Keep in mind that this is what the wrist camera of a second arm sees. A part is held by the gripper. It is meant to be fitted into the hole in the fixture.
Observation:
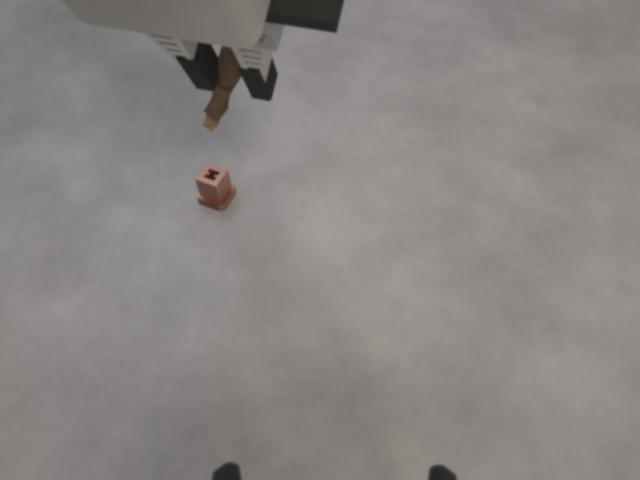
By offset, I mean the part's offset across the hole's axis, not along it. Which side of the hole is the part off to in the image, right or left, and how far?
Right, 5 mm
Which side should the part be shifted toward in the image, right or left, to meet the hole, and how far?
Left, 5 mm
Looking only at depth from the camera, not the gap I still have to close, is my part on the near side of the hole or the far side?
It's on the near side.
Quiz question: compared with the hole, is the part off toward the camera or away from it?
Toward it
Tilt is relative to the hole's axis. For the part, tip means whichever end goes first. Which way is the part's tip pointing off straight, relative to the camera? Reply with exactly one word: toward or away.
away
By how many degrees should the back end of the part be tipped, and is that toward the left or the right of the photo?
20°, toward the left.
